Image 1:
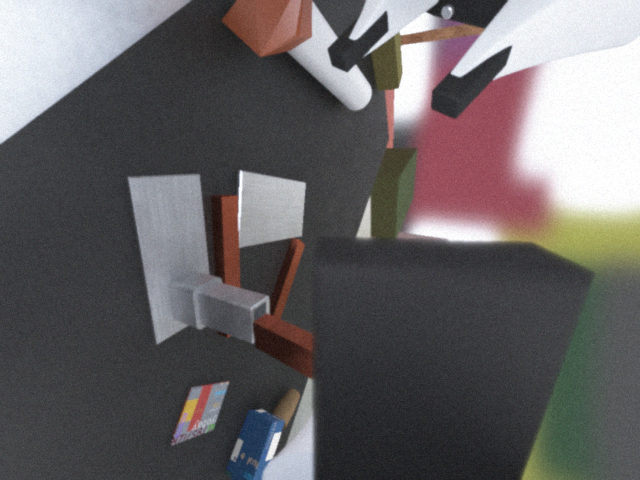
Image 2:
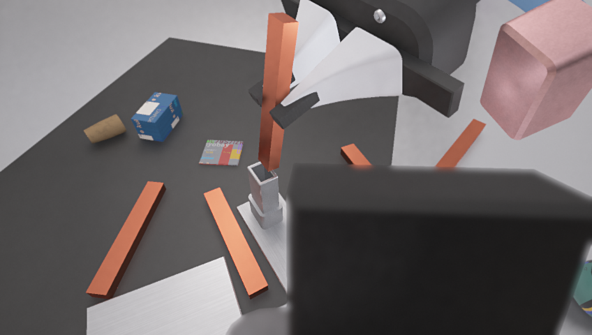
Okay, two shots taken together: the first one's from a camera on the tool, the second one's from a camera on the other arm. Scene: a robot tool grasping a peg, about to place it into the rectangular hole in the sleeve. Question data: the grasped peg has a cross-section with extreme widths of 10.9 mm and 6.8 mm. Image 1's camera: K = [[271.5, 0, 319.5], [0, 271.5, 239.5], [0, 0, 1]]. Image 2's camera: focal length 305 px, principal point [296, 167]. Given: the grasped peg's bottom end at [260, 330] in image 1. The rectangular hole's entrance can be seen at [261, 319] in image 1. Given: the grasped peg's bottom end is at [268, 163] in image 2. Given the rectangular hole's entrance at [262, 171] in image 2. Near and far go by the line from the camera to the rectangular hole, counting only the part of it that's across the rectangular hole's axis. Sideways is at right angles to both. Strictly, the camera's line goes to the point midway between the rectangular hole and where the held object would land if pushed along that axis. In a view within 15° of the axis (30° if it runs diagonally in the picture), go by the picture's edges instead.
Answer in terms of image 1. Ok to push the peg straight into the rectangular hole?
Not yet. Tilt the peg's rear end 6° up in the image and 6° away from the camera, pivoting on its tip. Roll it 2° clockwise, as seen from its rear end. Shift the peg 3.7 mm up in the image and 2.8 mm away from the camera. Then slide it straight in.
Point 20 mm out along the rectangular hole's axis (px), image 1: [307, 333]
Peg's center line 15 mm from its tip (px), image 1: [292, 345]
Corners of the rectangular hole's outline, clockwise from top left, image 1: [254, 310], [267, 301], [268, 327], [255, 337]
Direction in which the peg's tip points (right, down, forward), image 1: [-0.83, -0.18, 0.53]
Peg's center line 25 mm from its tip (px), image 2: [272, 126]
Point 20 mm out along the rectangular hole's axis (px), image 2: [259, 145]
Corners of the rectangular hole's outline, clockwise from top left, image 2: [251, 167], [263, 162], [273, 175], [261, 181]
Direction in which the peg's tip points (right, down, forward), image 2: [-0.14, 0.72, 0.68]
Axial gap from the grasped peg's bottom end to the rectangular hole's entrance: 3.1 mm
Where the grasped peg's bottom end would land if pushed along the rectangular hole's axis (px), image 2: [268, 167]
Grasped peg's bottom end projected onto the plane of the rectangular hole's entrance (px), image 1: [254, 327]
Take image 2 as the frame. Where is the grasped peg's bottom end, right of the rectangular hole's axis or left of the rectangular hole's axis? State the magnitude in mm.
3.7 mm right
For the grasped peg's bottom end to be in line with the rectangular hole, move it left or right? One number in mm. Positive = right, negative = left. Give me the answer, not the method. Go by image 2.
-3.7
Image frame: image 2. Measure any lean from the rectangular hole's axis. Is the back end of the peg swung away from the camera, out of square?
Yes
